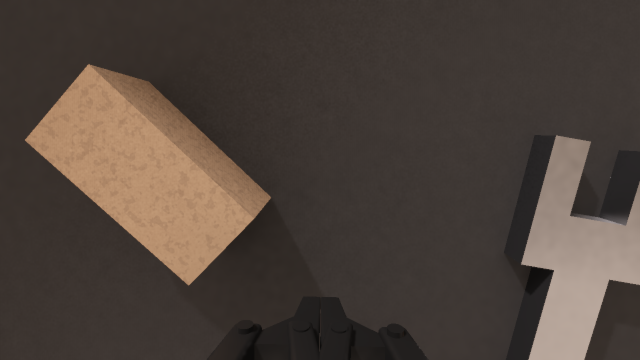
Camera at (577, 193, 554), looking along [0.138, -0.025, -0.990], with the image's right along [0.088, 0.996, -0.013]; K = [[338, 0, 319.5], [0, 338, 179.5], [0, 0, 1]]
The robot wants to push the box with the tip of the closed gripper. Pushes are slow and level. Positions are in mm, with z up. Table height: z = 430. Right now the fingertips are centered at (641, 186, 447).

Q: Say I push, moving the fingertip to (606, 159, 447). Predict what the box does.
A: It slides along with almost no turn.

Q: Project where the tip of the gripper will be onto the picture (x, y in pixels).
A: (226, 229)
